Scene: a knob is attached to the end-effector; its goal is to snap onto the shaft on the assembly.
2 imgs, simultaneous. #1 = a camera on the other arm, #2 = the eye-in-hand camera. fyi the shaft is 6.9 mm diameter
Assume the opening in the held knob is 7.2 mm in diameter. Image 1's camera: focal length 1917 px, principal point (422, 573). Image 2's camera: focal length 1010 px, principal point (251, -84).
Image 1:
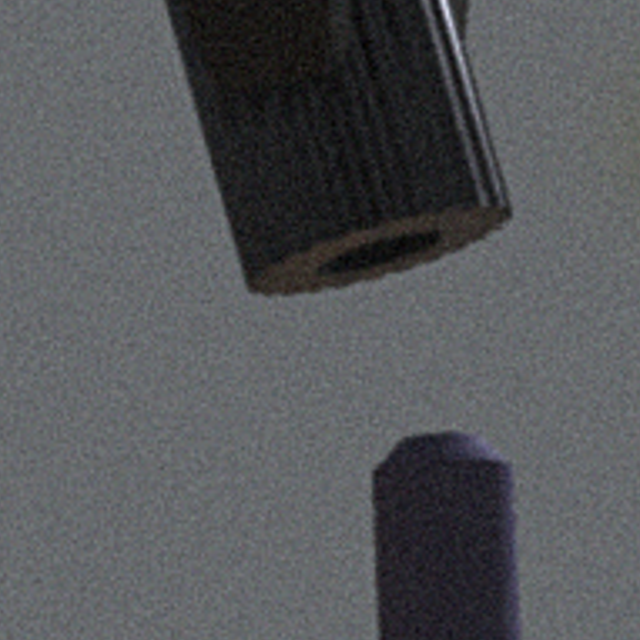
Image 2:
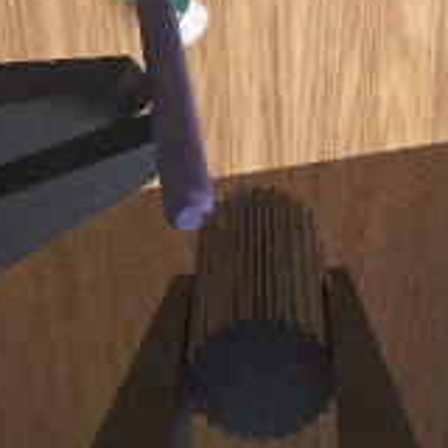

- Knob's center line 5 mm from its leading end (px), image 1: (355, 165)
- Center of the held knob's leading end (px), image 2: (259, 240)
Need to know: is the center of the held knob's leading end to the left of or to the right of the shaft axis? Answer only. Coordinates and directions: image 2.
Right
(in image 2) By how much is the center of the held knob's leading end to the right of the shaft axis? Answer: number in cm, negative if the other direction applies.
0.78
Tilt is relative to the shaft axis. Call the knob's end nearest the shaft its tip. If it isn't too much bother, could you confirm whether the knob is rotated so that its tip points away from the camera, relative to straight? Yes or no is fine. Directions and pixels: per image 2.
Yes
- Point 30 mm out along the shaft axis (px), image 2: (225, 418)
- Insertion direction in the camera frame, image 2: [-0.17, -0.43, 0.89]
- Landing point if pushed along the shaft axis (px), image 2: (243, 174)
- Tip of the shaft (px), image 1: (440, 439)
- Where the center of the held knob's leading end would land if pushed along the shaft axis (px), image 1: (389, 469)
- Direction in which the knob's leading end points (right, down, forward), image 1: [0.27, 0.96, -0.02]
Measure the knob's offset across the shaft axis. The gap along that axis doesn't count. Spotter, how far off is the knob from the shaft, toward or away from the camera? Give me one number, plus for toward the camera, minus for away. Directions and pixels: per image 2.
+5.3 mm
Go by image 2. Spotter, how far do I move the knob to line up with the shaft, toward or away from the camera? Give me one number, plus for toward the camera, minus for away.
-5.3 mm
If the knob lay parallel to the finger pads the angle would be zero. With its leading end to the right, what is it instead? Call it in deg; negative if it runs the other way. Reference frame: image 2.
-2.3
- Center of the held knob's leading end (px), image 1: (380, 253)
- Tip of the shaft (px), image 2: (191, 218)
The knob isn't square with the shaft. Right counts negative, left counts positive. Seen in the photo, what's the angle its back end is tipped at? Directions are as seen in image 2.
8.1°
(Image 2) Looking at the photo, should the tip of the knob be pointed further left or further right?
It should be pointed further left.
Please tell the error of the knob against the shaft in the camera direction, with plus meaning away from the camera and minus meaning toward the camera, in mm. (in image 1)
+9.0 mm
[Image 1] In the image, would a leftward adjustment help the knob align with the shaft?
No
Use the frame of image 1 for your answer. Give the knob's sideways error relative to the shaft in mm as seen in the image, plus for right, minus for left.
-2.7 mm
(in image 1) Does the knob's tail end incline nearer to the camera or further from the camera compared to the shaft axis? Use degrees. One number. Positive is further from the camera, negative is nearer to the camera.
-4.3
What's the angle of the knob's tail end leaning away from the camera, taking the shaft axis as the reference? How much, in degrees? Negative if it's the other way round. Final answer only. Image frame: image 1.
-4.3
